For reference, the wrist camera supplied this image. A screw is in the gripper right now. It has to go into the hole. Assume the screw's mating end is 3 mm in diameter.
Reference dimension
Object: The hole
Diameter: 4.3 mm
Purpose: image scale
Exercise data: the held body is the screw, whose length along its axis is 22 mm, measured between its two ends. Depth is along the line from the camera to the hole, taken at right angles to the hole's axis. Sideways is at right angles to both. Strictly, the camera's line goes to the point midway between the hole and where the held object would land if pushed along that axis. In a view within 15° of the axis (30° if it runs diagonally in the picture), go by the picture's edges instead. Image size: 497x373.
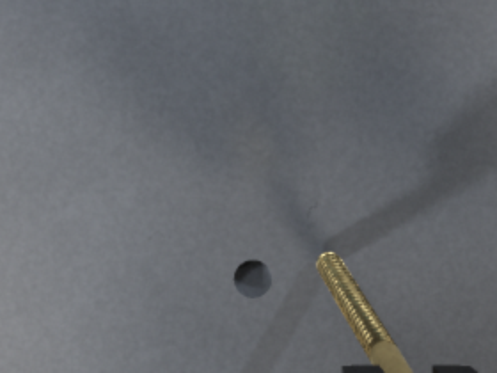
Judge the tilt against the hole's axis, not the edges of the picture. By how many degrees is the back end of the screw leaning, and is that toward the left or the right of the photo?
1.8°, toward the left.
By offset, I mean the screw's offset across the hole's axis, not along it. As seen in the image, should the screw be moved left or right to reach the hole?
Left
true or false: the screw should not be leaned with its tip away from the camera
true
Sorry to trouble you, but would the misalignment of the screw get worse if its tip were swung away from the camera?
Yes
